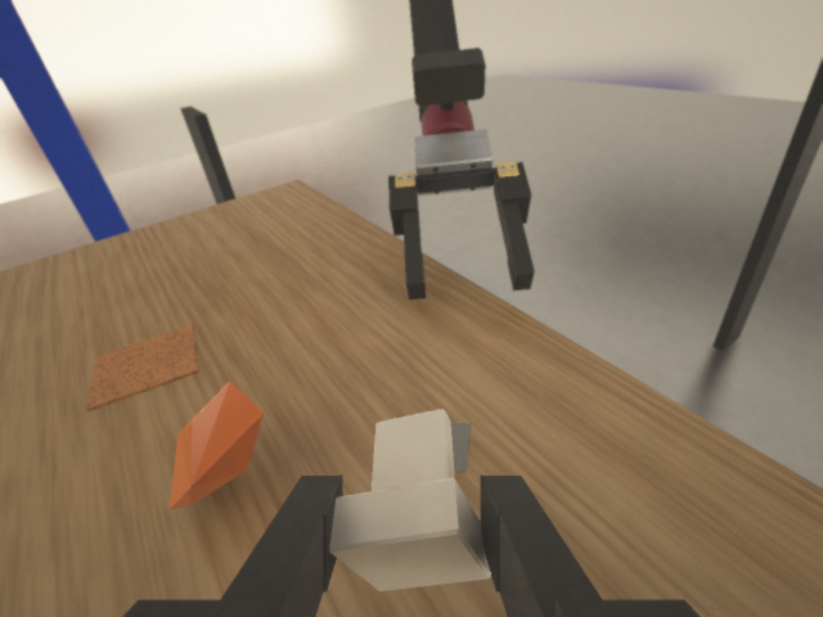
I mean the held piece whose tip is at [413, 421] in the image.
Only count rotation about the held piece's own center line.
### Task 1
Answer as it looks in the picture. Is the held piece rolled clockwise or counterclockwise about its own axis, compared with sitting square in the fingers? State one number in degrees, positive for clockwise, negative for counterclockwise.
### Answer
-20
